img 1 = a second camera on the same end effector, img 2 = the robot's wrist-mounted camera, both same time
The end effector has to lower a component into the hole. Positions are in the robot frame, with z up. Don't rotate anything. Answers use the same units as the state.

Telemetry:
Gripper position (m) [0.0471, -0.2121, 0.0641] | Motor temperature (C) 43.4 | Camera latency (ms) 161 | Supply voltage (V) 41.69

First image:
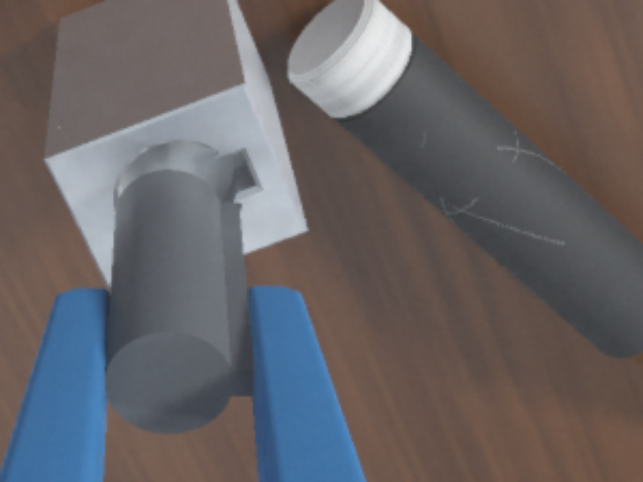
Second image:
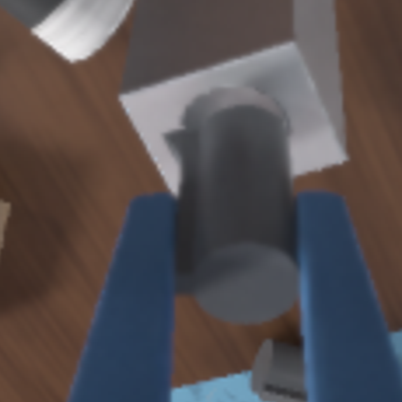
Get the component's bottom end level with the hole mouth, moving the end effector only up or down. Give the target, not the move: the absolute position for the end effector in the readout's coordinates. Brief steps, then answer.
Now at [0.0471, -0.2121, 0.0641]
Move by [0.0000, 0.0000, -0.0033]
x: 0.0471 + 0.0000 = 0.0471
y: -0.2121 + 0.0000 = -0.2121
z: 0.0641 - 0.0033 = 0.0608
So: [0.0471, -0.2121, 0.0608]
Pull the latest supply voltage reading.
41.69 V
